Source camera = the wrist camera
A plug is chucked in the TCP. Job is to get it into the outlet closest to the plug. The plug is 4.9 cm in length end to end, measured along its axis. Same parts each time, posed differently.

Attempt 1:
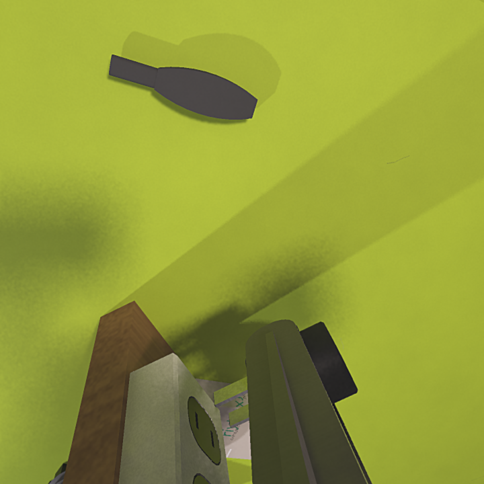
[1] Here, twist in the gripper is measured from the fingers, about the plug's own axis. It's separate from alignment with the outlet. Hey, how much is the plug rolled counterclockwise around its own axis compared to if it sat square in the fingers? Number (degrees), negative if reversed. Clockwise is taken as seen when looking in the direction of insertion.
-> 13
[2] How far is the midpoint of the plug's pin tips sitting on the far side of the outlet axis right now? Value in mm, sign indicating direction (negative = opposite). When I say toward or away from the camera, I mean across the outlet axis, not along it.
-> 2.5
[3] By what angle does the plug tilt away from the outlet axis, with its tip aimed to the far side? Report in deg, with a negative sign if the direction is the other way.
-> 1
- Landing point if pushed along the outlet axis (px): [203, 419]

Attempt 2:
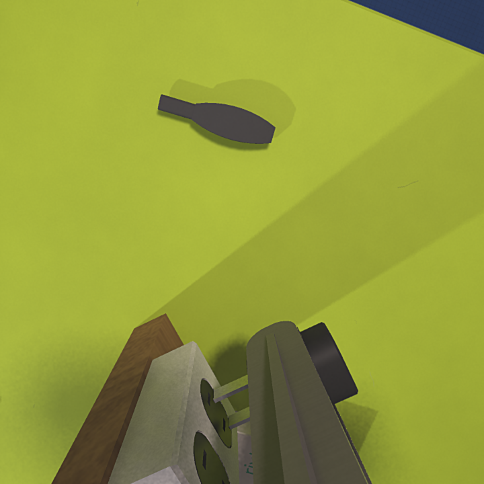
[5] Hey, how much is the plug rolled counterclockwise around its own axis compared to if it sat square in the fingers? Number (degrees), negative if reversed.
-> 0
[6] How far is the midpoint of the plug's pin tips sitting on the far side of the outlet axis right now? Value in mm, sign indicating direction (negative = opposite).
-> 0.0
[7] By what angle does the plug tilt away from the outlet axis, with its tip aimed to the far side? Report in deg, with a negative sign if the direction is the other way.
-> 0
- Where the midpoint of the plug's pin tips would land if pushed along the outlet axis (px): [216, 412]

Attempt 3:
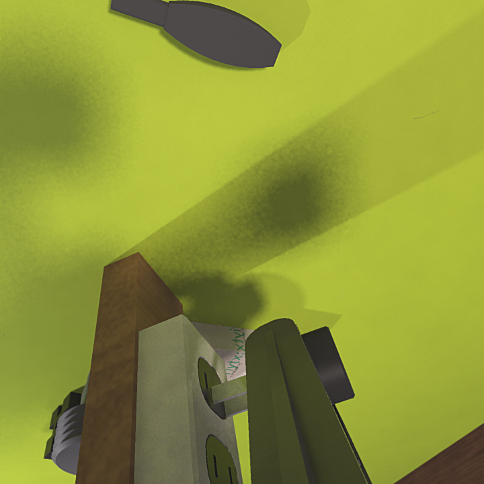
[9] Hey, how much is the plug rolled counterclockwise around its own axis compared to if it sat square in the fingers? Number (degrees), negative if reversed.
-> 29
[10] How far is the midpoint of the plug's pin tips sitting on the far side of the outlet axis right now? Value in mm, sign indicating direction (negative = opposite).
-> -0.1
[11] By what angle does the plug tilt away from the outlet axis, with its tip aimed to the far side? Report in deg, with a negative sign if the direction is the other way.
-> -1
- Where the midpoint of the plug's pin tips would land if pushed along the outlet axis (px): [217, 403]

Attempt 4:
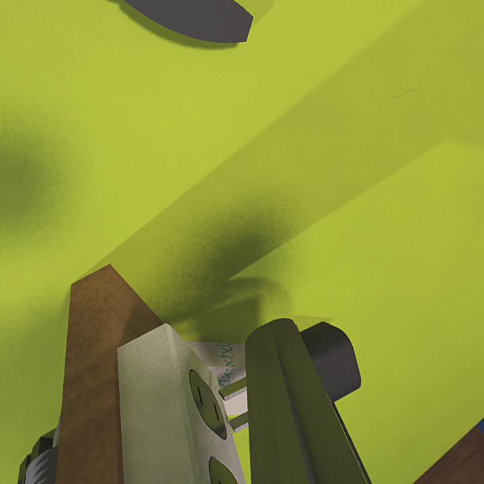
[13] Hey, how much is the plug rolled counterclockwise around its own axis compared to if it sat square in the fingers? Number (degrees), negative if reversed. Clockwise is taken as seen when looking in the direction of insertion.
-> 1
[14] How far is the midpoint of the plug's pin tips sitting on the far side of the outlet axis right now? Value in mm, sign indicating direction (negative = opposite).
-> 7.0
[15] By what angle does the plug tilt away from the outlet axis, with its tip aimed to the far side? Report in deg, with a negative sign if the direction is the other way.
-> -21
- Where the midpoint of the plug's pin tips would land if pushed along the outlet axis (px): [219, 415]

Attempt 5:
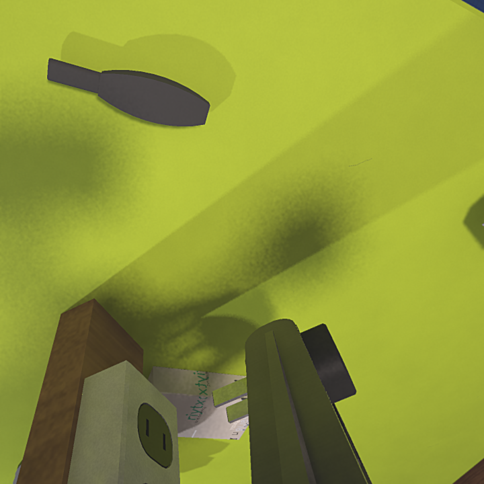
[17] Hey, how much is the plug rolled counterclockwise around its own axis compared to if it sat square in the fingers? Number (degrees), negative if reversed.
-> 24
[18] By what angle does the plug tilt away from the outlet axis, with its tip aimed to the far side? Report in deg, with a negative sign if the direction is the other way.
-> 0
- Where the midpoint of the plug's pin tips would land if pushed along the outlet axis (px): [156, 434]
